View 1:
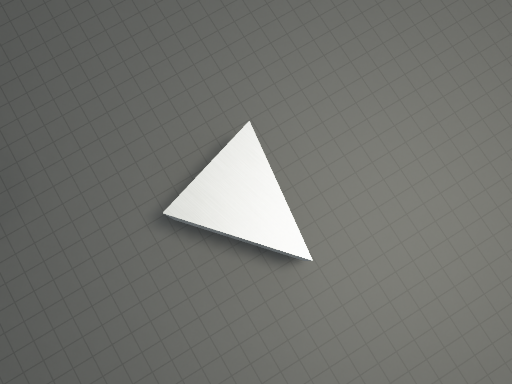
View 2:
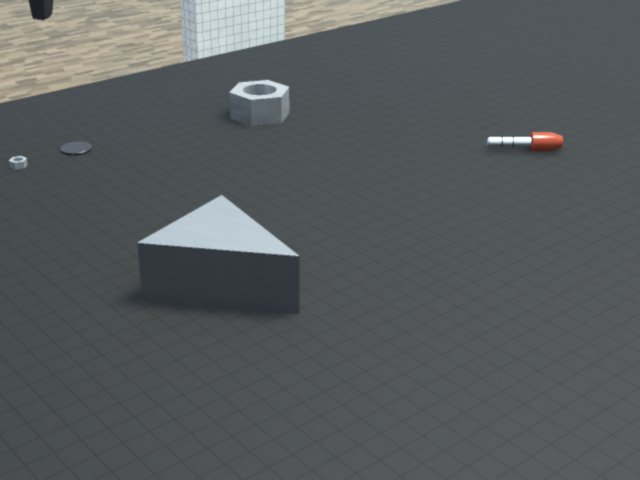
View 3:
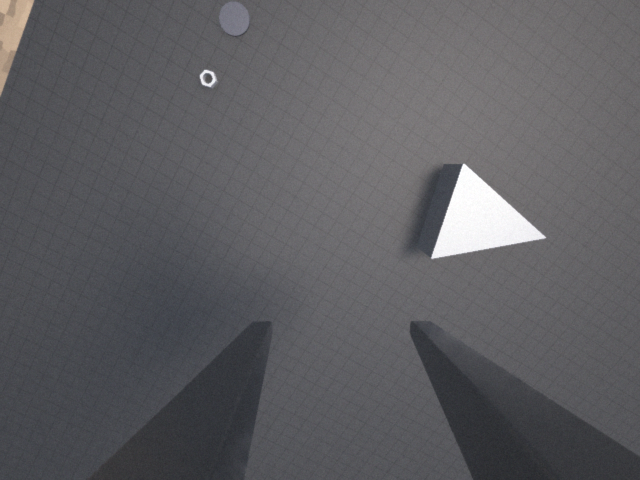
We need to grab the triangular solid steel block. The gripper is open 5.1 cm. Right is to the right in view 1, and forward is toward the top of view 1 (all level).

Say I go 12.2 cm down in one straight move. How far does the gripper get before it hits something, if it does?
All the way
